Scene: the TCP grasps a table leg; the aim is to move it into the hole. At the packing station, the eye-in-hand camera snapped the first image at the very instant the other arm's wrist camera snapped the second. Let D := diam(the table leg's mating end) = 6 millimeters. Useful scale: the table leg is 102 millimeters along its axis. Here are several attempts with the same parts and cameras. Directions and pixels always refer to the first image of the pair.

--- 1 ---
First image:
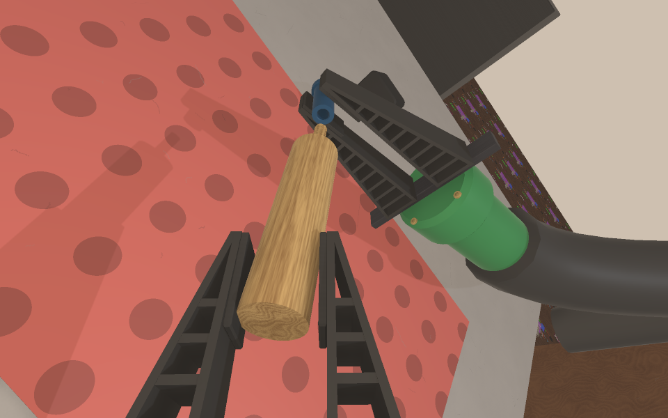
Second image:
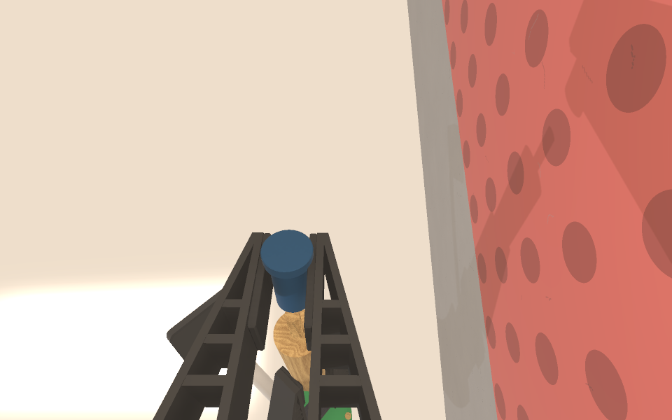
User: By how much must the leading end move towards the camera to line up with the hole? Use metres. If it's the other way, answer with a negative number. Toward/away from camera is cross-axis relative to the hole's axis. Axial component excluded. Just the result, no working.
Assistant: -0.003
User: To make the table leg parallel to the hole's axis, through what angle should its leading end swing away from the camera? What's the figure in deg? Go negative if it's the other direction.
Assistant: -3
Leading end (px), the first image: (320, 128)
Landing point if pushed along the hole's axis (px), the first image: (322, 109)
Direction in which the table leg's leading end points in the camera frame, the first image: [0.10, -0.67, 0.73]

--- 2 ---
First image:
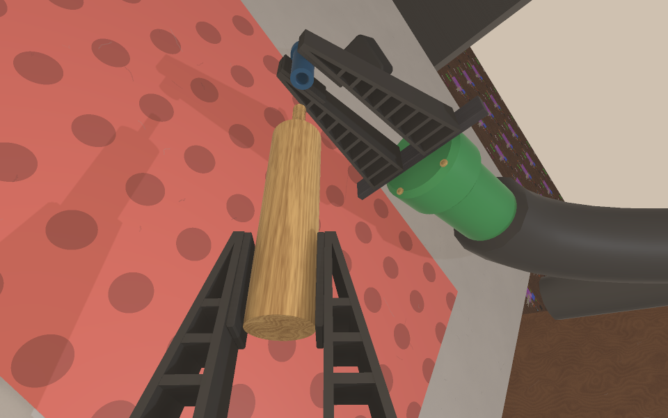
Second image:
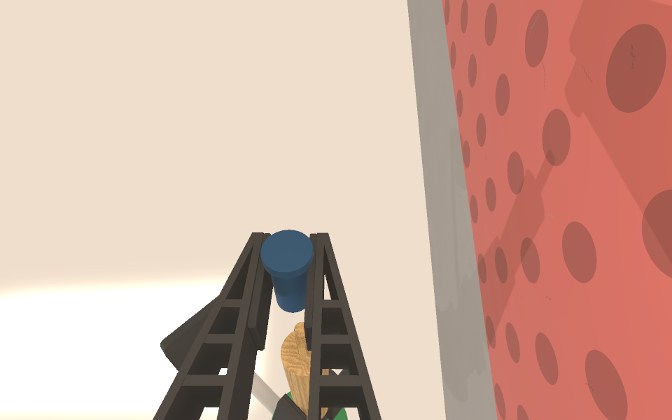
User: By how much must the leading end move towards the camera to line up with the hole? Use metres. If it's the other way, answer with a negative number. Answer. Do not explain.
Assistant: 0.002
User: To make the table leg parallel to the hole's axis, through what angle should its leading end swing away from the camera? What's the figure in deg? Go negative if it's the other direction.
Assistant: 0
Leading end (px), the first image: (299, 109)
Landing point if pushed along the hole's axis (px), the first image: (302, 82)
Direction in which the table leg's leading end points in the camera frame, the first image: [-0.01, -0.77, 0.63]

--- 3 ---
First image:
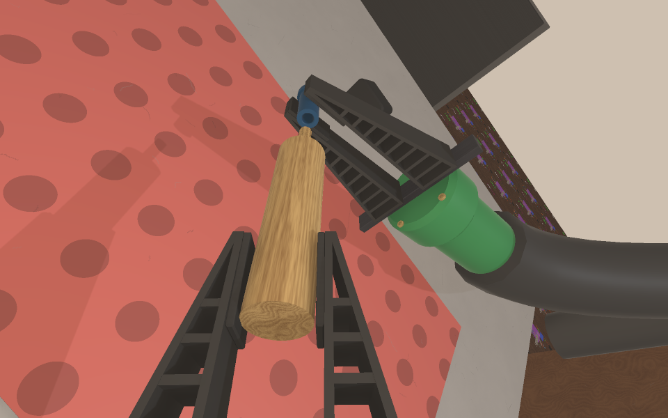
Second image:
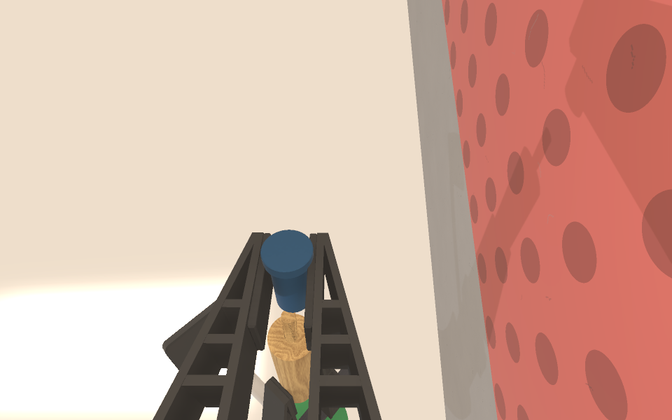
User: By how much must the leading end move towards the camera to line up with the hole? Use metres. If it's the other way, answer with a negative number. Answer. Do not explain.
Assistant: -0.005
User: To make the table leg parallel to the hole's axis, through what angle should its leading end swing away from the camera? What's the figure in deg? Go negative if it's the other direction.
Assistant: -3
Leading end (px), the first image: (305, 131)
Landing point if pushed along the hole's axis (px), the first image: (307, 110)
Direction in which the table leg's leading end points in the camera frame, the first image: [0.01, -0.66, 0.75]

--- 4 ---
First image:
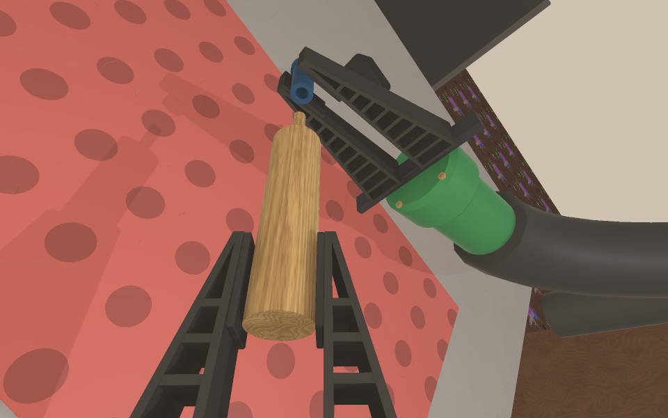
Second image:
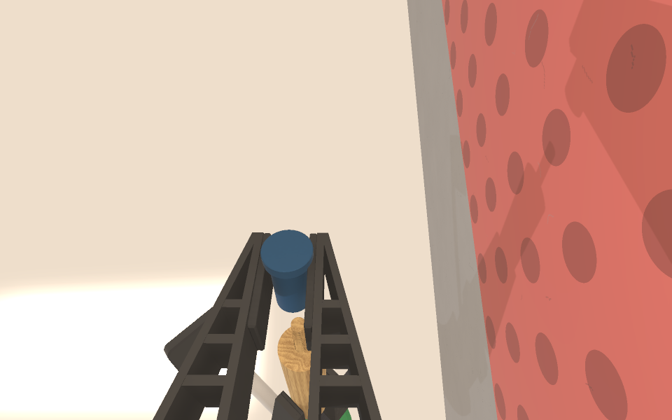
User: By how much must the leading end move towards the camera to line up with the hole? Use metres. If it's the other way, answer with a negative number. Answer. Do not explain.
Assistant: 0.000
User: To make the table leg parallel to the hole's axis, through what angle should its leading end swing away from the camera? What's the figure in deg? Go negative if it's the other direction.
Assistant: 0
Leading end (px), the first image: (299, 116)
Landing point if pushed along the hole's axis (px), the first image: (301, 93)
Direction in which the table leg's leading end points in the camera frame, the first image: [-0.01, -0.74, 0.68]
